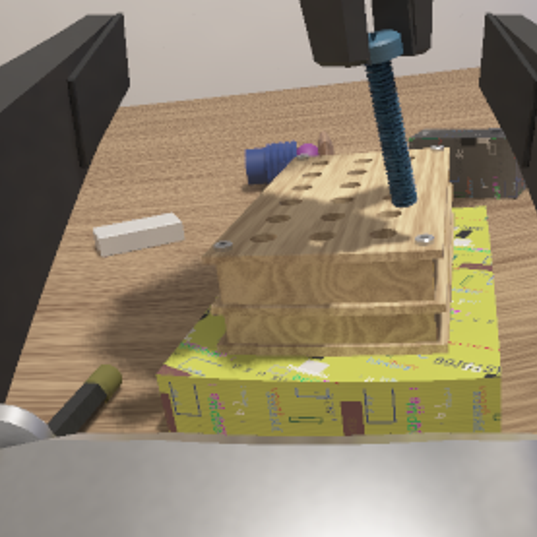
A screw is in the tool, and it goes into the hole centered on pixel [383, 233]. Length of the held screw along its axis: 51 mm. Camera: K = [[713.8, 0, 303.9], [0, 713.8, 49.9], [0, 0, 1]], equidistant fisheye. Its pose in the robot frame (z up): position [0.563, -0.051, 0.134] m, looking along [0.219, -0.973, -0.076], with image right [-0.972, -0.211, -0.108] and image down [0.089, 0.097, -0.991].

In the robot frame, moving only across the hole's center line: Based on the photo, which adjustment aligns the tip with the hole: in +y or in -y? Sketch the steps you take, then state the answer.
Move right ≈ -7.3 mm, along [-0.99, -0.12, 0.00]
Move away from the camera ≈ 7.8 mm, along [0.12, -0.99, 0.00]
y: -7.3 × -0.12 + 7.8 × -0.99 = -6.8 mm
Final answer: -y
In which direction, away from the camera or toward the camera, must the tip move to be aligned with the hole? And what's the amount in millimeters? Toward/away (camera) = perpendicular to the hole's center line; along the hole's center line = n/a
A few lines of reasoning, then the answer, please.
Tip at (405, 202), hole at (383, 233)
Gap along the axis ≈ 12.1 mm
Pushed straight in, it lands at (408, 240)
Its miss has a component of 8.7 px toward the camera
Scale that way ≈ 1.11 px/mm
Offset = 8.7 / 1.11 = 7.8 mm
Final answer: Away, 7.8 mm
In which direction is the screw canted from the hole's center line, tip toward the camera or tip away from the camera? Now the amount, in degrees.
Away, 9°
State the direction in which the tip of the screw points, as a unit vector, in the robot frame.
[-0.08, -0.17, -0.98]
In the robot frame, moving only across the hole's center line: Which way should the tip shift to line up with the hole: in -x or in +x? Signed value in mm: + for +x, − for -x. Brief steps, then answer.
Move right ≈ -7.3 mm, along [-0.99, -0.12, 0.00]
Move away from the camera ≈ 7.8 mm, along [0.12, -0.99, 0.00]
x: -7.3 × -0.99 + 7.8 × 0.12 = 8.2 mm
Final answer: 8.2
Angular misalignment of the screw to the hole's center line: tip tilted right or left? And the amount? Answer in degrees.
Right, 6°
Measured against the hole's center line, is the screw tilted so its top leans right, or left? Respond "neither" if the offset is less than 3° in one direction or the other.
Left
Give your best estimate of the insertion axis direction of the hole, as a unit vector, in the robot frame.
[0.00, 0.00, -1.00]
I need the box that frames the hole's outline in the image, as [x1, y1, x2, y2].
[369, 228, 397, 238]
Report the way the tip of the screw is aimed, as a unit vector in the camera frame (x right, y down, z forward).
[0.22, 0.95, 0.23]
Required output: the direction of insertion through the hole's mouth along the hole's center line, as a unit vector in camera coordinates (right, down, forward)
[0.11, 0.99, 0.08]
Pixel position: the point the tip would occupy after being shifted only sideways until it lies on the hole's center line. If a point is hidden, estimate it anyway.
(380, 196)
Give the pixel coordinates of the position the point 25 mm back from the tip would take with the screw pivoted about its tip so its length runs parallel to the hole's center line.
(397, 119)
